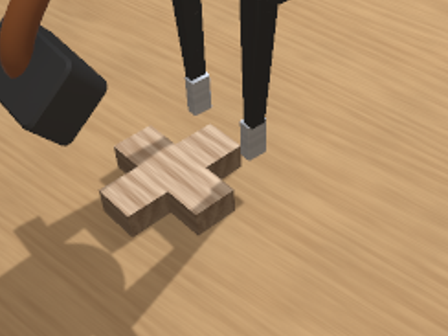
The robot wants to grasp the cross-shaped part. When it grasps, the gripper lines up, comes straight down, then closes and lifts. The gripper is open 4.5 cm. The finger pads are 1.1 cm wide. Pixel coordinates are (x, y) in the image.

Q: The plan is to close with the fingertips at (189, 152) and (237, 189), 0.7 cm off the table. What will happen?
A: A finger hits the cross-shaped part on the way in.
